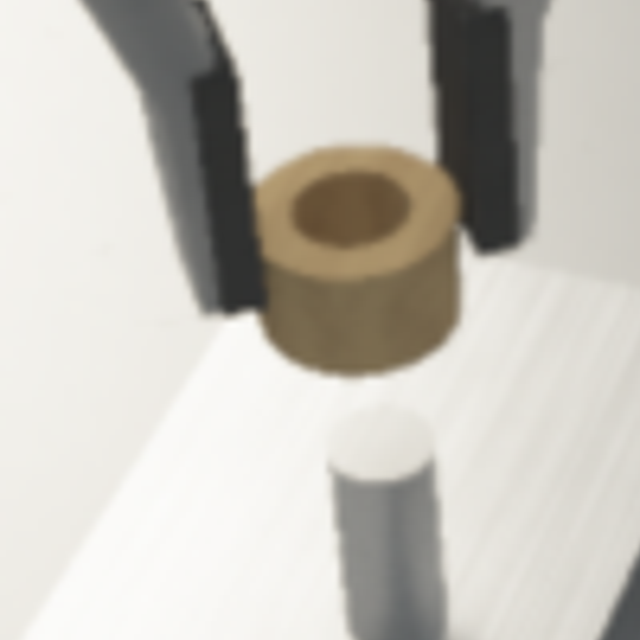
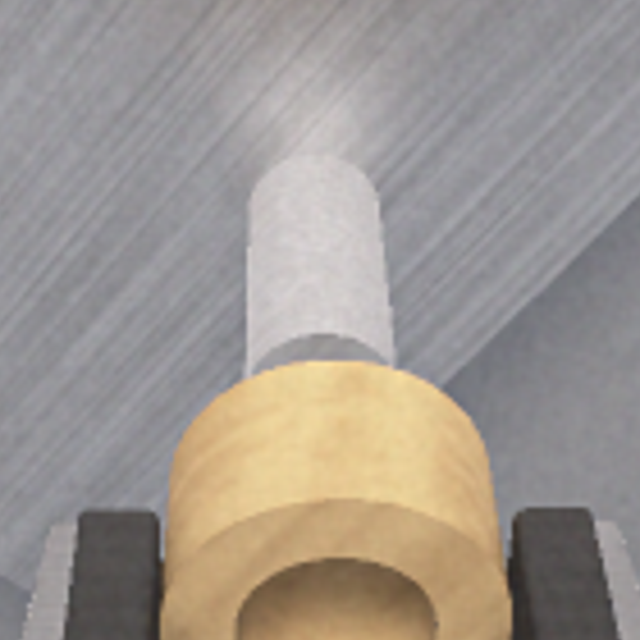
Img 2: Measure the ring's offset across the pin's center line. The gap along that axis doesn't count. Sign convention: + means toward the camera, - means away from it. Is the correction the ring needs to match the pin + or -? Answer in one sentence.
The correction is -.
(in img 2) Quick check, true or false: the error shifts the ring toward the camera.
True
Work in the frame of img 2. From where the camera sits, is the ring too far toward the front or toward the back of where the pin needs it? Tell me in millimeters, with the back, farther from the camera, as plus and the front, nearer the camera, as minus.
-3.9 mm
